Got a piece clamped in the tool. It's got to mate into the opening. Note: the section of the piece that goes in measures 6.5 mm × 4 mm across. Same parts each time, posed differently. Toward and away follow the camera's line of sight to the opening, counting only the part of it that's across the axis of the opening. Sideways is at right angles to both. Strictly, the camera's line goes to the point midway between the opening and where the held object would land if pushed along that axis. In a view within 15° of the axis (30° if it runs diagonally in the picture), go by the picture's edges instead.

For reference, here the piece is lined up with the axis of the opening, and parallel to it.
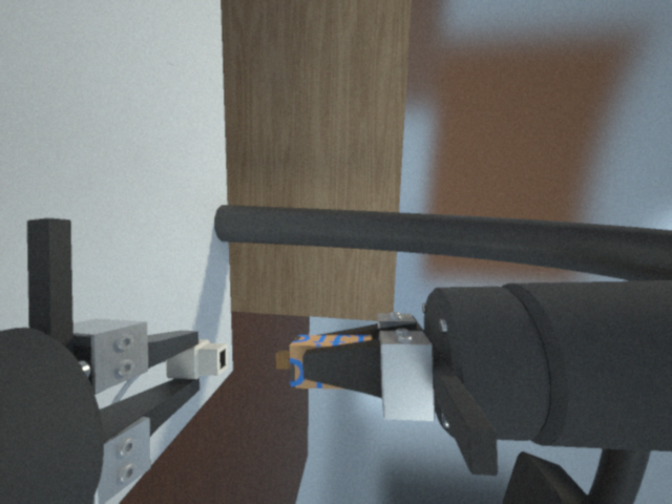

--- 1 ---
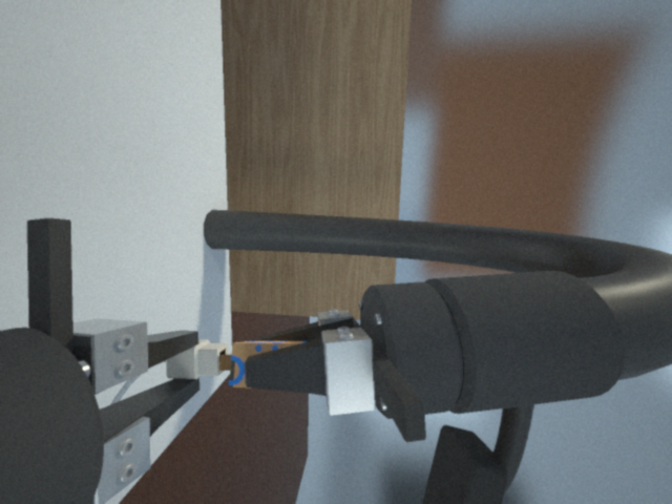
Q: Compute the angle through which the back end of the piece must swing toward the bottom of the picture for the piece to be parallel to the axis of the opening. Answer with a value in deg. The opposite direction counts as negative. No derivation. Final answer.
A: 0

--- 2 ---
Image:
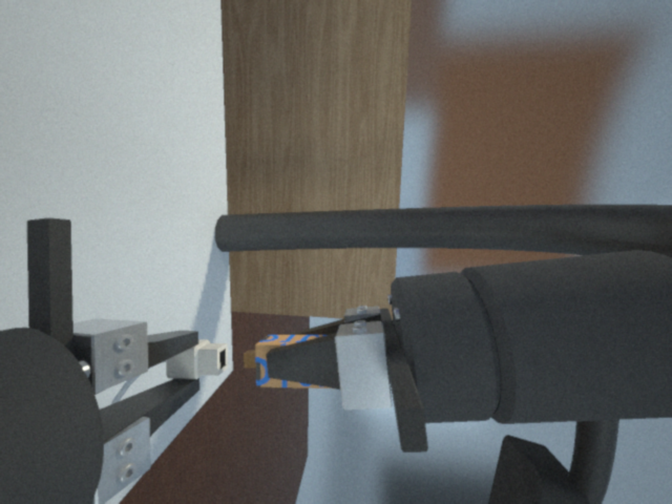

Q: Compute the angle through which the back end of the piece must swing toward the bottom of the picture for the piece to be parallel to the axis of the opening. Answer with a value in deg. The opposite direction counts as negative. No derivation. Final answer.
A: 0

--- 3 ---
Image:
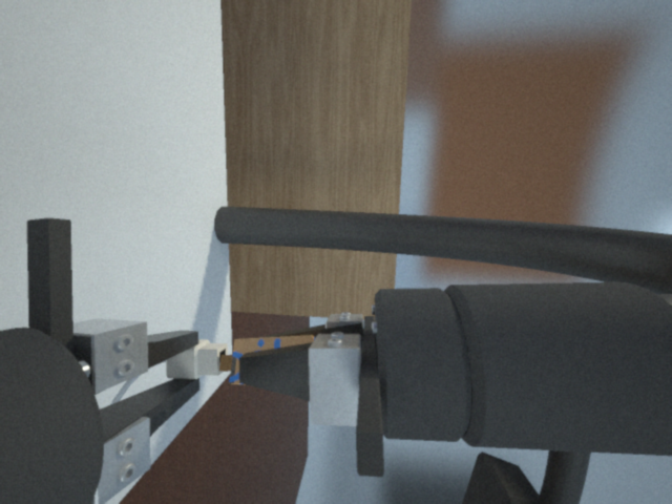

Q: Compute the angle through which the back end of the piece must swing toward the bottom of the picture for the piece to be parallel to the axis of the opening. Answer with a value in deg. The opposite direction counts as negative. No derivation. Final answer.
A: +3

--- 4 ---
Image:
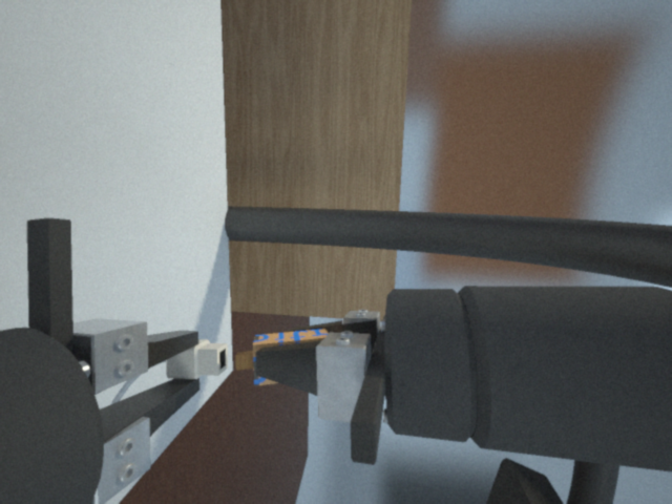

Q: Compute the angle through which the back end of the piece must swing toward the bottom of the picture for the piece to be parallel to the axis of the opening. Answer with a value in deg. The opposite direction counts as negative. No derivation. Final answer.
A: +7

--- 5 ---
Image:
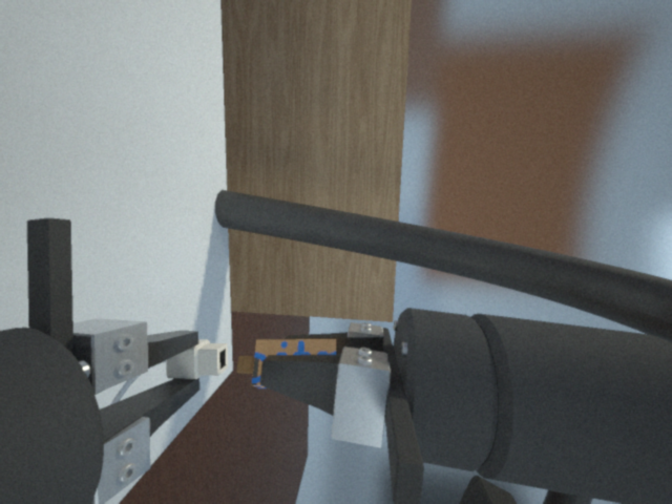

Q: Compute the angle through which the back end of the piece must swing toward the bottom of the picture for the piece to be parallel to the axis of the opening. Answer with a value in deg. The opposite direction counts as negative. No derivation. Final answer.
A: +2

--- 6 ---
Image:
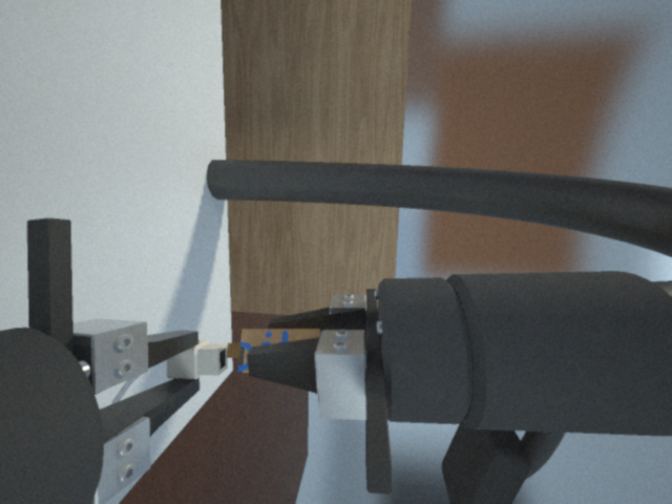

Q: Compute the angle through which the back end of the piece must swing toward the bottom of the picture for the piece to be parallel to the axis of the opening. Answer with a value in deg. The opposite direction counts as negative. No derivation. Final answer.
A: 0

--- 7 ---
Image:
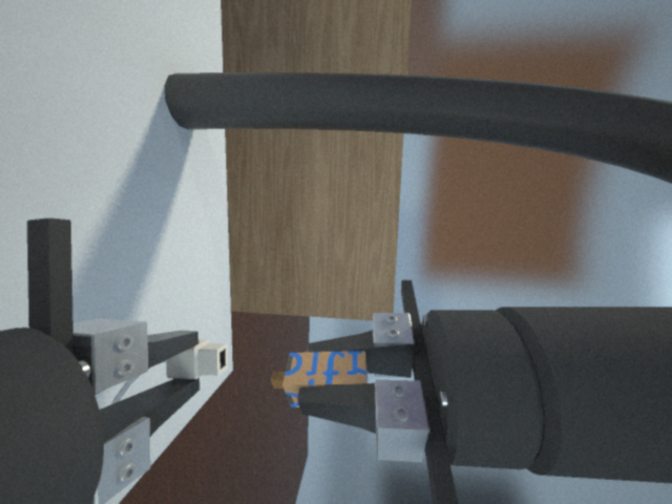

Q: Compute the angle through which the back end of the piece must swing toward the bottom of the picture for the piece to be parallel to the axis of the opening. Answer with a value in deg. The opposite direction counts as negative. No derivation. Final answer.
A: +2
